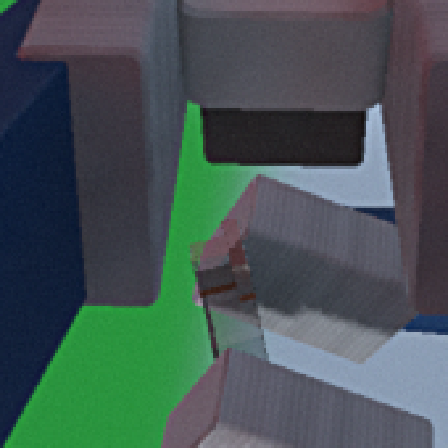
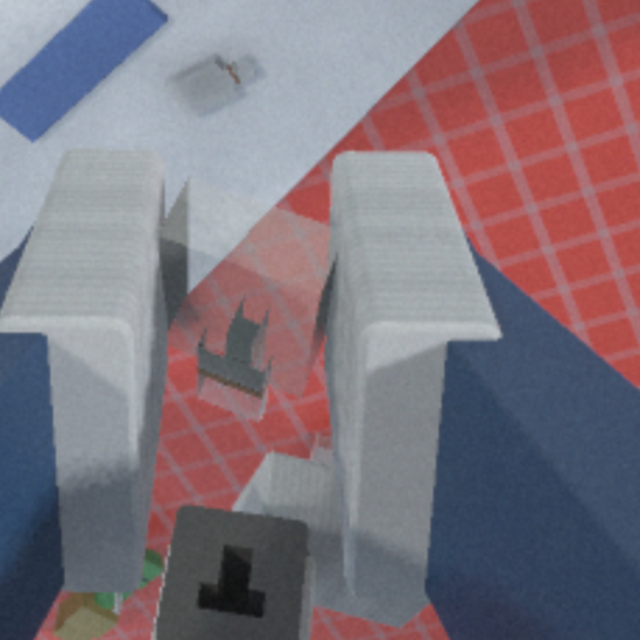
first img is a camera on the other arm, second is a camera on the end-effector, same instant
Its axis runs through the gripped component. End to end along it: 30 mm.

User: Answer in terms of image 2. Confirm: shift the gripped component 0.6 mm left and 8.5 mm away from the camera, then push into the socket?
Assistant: Not yet. That move goes the wrong way. Tilt the gripped component's tail end 6.5° away from the camera, pivoting on its tip. Roll it 13.8° counterclockwise, as seen from its tail end. Shift the gripped component 0.6 mm left and 8.5 mm towards the camera. Then slide it straight in.
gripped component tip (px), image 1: [216, 246]
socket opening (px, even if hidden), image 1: [283, 100]
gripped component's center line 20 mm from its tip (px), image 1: [236, 333]
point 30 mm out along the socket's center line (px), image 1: [283, 252]
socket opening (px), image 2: [234, 579]
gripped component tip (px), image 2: [240, 383]
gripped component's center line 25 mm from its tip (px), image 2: [249, 261]
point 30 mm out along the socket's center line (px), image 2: [233, 456]
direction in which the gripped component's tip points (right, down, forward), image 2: [-0.02, 0.64, 0.77]
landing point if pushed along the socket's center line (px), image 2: [239, 510]
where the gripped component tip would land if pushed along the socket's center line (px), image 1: [206, 94]

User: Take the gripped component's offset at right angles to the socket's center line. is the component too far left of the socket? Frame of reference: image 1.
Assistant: yes

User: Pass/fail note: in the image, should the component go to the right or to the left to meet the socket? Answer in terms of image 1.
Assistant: To the right

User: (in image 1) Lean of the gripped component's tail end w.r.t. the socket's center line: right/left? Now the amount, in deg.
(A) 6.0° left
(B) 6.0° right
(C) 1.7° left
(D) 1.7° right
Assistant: B

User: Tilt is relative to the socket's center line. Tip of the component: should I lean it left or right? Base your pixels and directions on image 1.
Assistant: Right.

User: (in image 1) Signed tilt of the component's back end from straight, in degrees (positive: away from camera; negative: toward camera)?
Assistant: -3.0°

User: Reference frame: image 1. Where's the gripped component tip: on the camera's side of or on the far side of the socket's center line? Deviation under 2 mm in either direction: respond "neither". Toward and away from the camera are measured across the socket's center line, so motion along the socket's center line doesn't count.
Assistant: neither

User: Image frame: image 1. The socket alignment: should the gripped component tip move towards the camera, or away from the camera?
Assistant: towards
